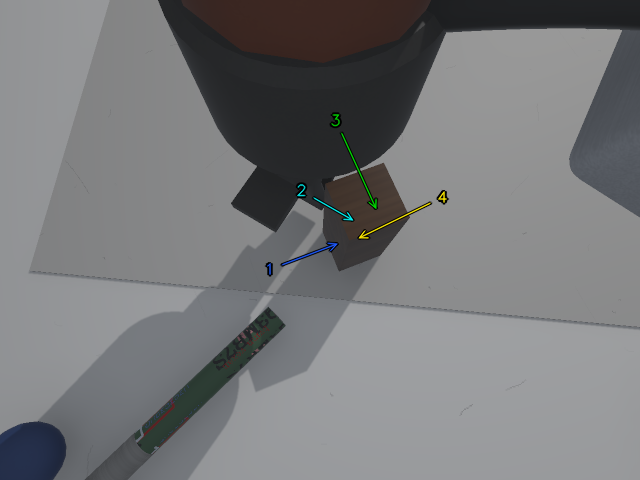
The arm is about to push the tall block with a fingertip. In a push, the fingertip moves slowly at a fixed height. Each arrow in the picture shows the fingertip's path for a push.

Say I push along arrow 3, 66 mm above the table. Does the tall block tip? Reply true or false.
true
